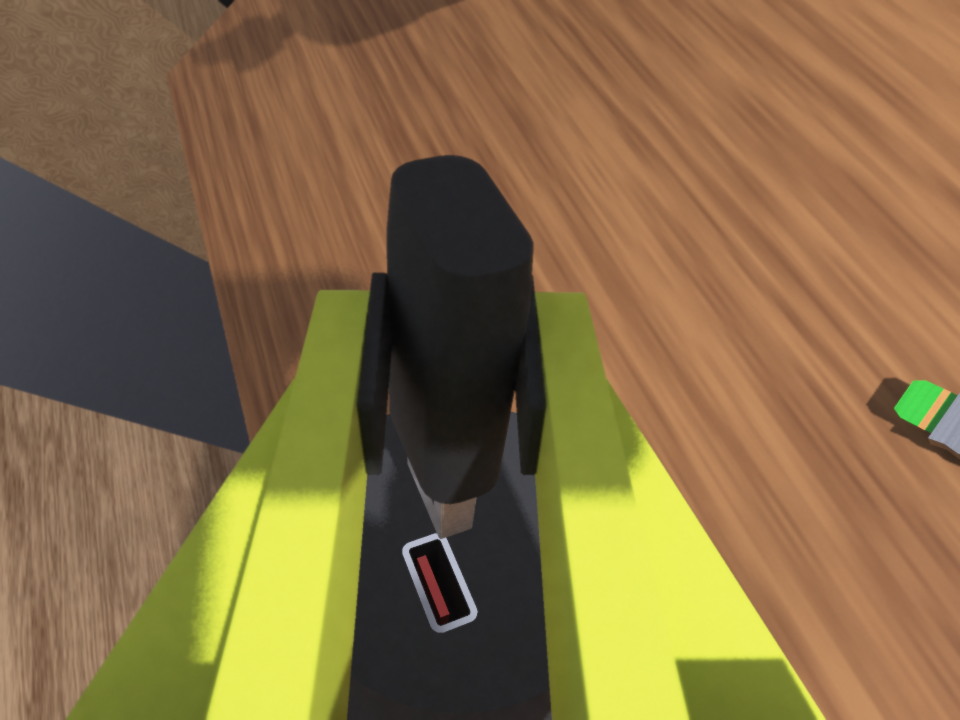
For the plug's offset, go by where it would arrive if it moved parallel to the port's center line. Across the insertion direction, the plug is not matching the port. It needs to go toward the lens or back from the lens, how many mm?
Toward the lens, 3 mm.
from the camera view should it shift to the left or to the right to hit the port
to the right
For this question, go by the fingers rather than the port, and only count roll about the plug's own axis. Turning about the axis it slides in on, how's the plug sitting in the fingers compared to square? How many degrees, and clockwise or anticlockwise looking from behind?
22.1 degrees anticlockwise
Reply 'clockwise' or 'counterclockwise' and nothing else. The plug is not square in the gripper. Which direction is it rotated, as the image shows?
counterclockwise
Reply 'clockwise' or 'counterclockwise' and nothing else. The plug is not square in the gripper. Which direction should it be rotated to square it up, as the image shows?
clockwise
